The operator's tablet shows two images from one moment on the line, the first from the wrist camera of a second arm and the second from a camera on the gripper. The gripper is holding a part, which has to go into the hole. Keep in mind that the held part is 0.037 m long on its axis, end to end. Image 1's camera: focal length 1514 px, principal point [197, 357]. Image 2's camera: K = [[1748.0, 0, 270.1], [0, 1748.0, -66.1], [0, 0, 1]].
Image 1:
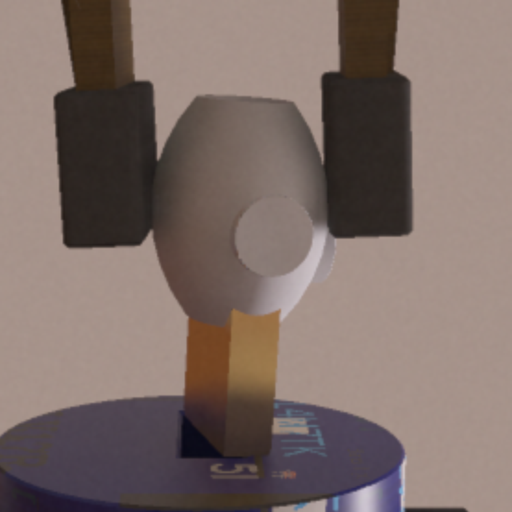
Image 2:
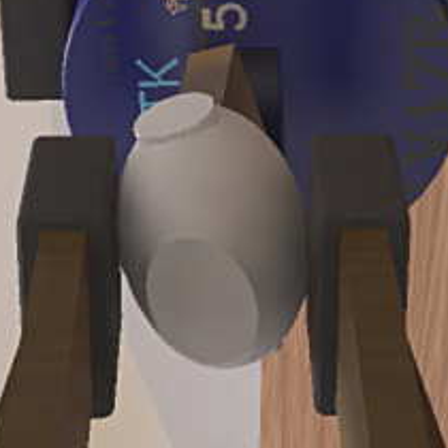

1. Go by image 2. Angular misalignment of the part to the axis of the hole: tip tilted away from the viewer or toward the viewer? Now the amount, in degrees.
Toward, 1°
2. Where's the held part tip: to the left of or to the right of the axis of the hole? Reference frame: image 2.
Left
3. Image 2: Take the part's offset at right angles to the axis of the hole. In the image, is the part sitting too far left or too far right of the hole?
Left
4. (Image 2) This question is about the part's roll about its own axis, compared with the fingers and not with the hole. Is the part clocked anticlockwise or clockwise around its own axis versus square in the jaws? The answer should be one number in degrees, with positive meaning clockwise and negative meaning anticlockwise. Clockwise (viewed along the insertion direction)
-18
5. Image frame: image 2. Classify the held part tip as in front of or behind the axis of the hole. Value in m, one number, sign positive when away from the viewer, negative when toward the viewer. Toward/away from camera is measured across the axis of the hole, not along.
-0.0019
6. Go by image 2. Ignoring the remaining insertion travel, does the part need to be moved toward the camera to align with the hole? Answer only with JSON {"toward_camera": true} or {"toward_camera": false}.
{"toward_camera": false}
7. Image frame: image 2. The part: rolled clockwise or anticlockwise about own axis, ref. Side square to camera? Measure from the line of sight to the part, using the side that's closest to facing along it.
Anticlockwise
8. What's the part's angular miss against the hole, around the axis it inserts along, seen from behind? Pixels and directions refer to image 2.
14 degrees counterclockwise
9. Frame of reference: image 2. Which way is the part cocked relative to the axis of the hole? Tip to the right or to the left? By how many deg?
Right, 3°
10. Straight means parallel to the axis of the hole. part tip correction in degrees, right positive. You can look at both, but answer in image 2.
-3
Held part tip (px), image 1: [224, 434]
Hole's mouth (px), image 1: [211, 433]
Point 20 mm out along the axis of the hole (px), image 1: [211, 259]
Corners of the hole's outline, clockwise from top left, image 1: [181, 411], [238, 411], [243, 457], [180, 457]
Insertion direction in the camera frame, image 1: [0.00, 0.98, 0.22]
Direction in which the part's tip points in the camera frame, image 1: [-0.05, 0.98, 0.21]
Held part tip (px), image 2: [236, 113]
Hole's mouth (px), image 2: [250, 128]
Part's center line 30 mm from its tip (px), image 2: [210, 258]
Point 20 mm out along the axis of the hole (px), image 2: [245, 219]
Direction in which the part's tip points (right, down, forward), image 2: [0.07, -0.38, 0.92]
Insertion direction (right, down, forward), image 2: [0.02, -0.38, 0.93]
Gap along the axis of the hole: 0.0004 m
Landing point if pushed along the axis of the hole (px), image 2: [236, 112]
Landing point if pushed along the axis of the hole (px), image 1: [224, 437]
